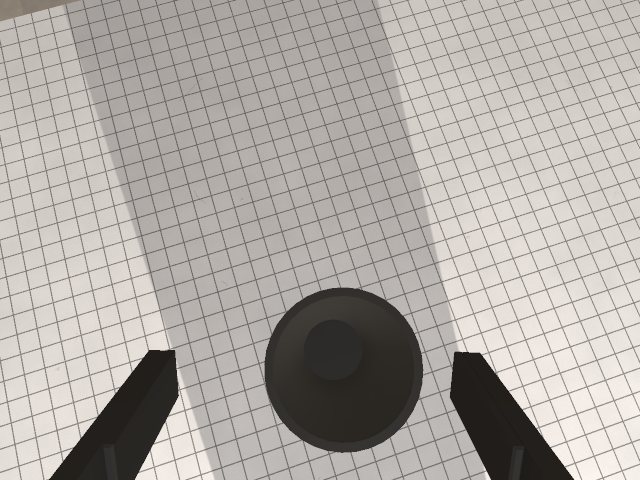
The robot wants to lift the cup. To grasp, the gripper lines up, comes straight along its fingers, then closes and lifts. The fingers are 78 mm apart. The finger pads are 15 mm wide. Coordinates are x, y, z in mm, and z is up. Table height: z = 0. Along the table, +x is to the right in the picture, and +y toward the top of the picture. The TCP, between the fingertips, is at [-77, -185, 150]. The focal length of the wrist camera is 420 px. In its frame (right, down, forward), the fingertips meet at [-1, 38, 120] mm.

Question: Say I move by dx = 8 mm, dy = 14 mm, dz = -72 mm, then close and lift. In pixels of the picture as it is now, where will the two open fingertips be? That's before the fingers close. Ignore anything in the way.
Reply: [246, 321] and [416, 322]

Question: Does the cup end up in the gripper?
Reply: Yes

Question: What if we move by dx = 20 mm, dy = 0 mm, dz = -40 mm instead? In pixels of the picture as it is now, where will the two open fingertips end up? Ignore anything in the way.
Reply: [263, 359] and [469, 360]

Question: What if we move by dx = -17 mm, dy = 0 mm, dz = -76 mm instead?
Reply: [192, 352] and [362, 353]

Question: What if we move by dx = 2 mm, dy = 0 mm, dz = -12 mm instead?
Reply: [196, 368] and [445, 369]

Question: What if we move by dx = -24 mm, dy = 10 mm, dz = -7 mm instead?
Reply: [106, 336] and [363, 338]

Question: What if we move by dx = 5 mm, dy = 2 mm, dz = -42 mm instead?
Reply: [226, 352] and [429, 353]

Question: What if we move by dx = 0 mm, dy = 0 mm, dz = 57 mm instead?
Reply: [55, 419] and [570, 422]

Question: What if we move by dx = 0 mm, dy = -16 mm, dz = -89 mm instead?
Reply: [234, 383] and [394, 384]
